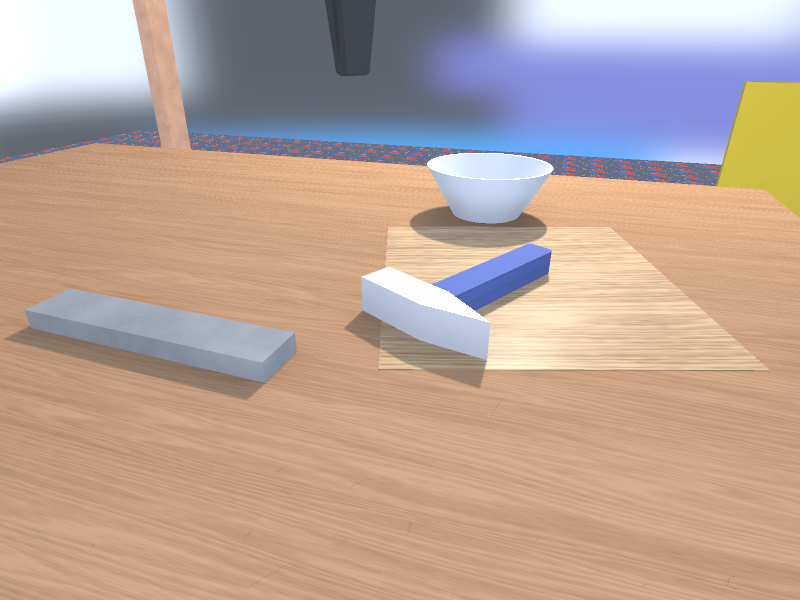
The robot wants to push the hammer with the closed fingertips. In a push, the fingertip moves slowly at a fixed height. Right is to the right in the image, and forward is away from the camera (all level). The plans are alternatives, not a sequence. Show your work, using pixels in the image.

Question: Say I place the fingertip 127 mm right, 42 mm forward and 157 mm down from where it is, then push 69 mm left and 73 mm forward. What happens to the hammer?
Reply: Center of mass: (422, 304)
Path: (531, 297) to (435, 260)
Looking along the push, its line passes 66 mm right of the center of mass.
Pushing on the right turns it counterclockwise.
Answer: It slides, and turns counterclockwise by about 45° (seen from above).

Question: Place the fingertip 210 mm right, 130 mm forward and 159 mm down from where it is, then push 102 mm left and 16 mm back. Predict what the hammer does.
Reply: Center of mass: (422, 304)
Path: (600, 256) to (491, 262)
Looking along the push, its line passes 68 mm right of the center of mass.
Pushing on the right turns it counterclockwise.
Answer: It slides, and turns counterclockwise by about 20° (seen from above).
